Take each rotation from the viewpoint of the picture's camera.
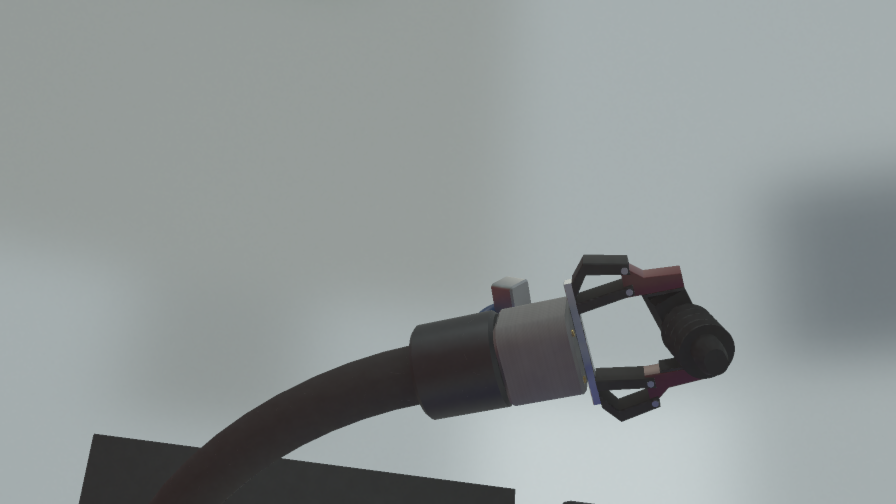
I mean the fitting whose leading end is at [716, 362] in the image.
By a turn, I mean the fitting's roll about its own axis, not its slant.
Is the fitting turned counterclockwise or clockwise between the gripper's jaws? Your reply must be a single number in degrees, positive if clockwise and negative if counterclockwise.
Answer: -15
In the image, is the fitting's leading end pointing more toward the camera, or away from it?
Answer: toward
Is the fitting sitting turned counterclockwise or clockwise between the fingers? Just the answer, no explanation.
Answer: counterclockwise
